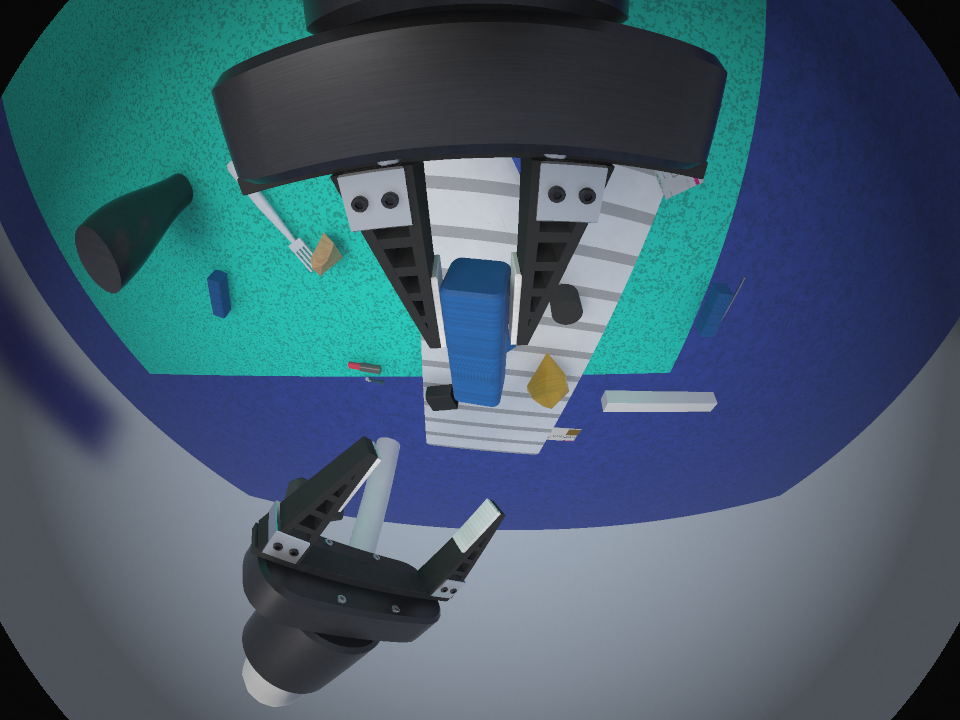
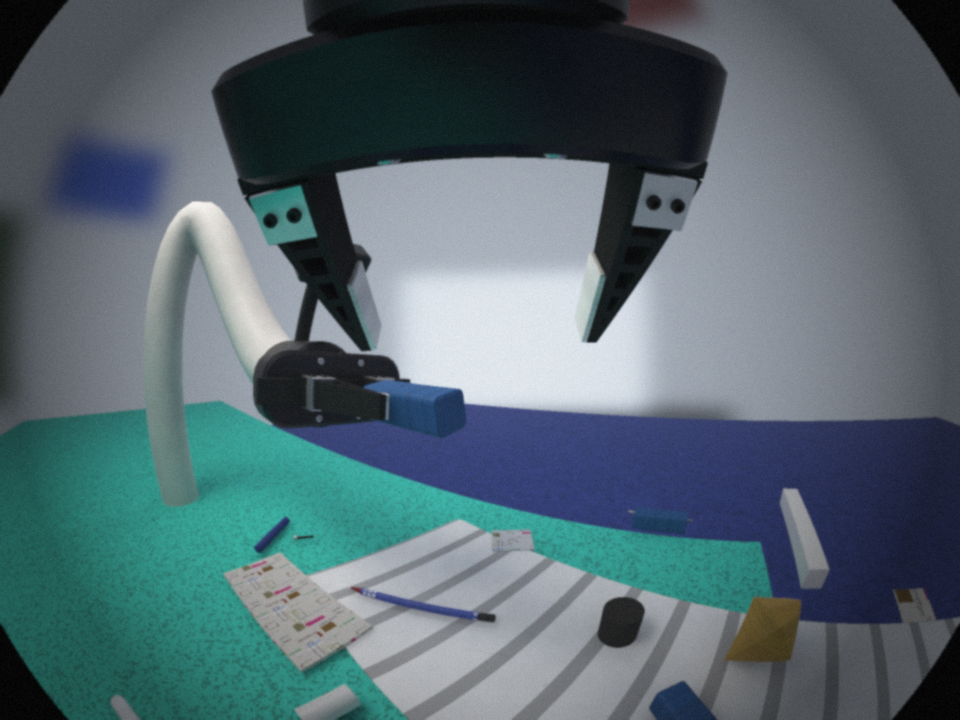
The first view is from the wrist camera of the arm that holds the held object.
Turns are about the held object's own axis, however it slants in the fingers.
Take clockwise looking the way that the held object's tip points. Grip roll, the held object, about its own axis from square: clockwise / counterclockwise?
clockwise
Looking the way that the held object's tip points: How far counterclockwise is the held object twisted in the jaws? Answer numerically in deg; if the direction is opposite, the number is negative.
-13
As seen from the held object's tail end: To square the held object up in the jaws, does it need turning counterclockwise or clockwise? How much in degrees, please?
counterclockwise, 13°
